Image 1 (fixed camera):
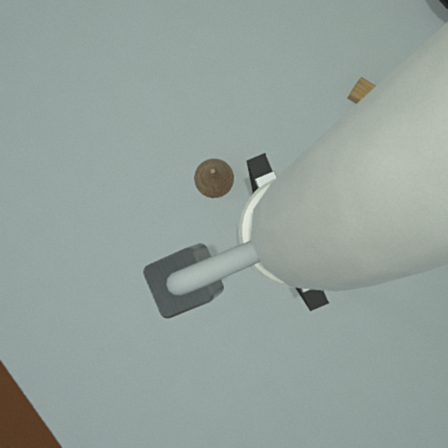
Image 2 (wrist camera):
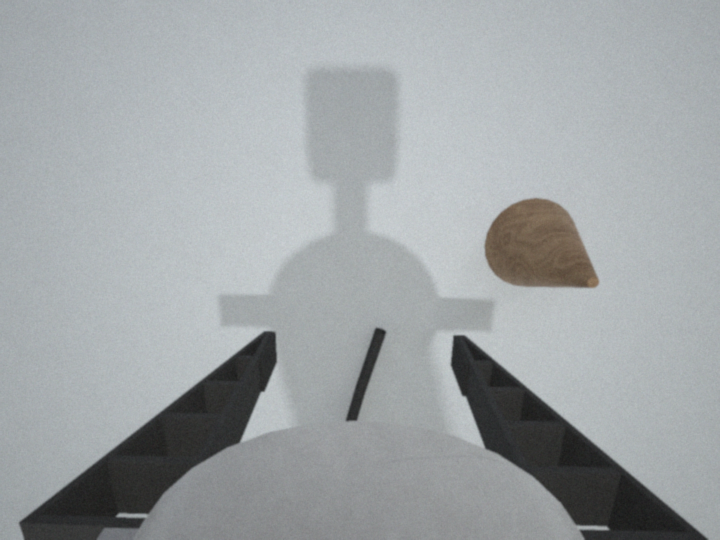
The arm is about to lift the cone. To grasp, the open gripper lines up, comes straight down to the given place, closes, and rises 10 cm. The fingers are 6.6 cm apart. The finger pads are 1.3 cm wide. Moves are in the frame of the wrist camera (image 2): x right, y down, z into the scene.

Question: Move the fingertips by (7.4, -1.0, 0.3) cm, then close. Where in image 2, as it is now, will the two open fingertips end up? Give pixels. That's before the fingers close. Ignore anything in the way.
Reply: (469, 318) and (642, 321)

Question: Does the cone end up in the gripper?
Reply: No.
